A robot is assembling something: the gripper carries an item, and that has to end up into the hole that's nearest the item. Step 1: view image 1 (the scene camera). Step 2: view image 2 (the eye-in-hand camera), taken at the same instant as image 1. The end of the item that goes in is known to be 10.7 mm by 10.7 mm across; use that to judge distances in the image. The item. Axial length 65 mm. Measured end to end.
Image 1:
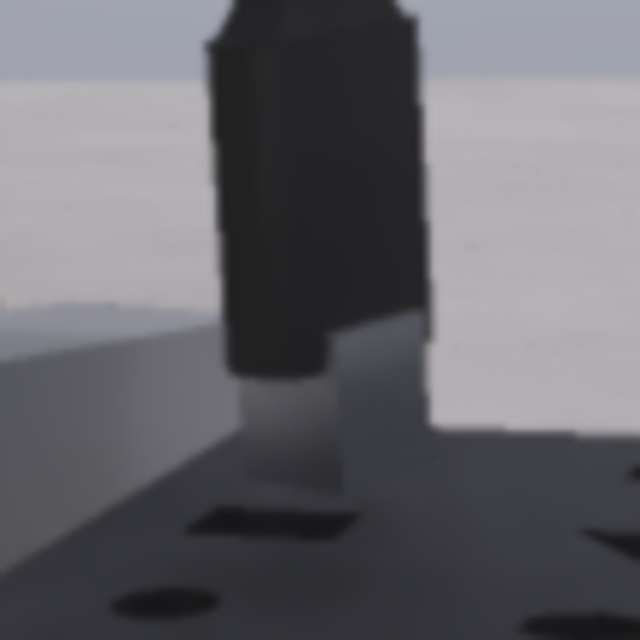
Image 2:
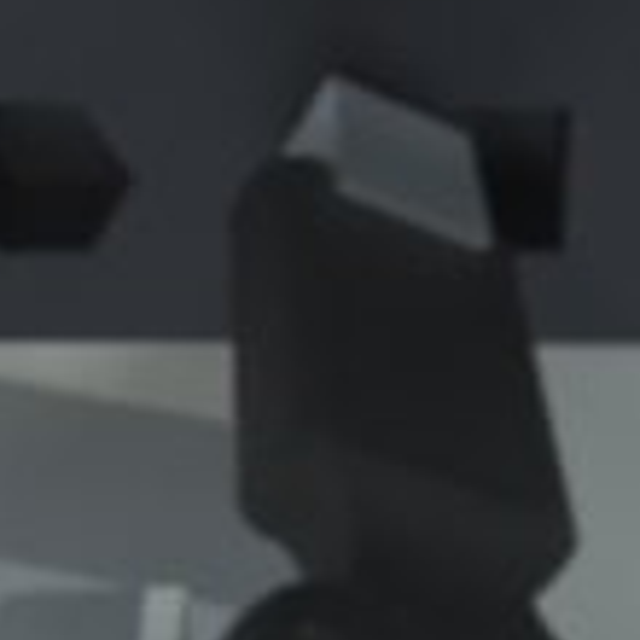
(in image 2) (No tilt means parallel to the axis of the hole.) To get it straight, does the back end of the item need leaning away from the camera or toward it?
Toward the camera
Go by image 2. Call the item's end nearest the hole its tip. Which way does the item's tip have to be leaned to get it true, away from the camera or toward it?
Away
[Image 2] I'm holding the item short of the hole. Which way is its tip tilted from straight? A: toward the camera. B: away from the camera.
A
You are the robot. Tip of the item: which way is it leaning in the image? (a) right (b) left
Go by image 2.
b
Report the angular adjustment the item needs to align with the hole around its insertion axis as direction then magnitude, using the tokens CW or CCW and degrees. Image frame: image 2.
CCW 29.3
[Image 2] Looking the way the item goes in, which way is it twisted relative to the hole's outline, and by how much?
Clockwise, 29.3°
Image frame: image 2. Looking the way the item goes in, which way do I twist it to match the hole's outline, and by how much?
Counterclockwise, 29.3°
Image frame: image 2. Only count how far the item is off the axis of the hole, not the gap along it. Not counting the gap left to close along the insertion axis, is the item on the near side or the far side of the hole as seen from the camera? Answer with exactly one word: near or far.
near
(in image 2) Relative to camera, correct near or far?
Far
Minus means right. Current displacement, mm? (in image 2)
8 mm
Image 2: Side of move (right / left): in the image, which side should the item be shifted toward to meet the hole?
Right
